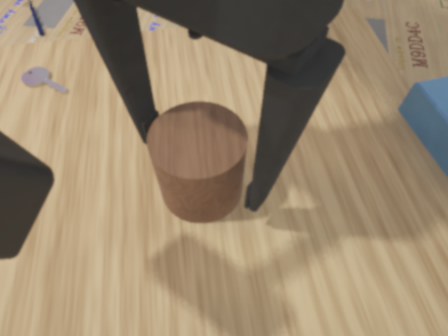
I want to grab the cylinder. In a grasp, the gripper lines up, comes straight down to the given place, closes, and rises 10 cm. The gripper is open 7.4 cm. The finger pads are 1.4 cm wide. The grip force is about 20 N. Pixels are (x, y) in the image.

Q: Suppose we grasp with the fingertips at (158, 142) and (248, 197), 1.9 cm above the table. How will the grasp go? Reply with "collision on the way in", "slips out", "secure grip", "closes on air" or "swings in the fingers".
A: secure grip
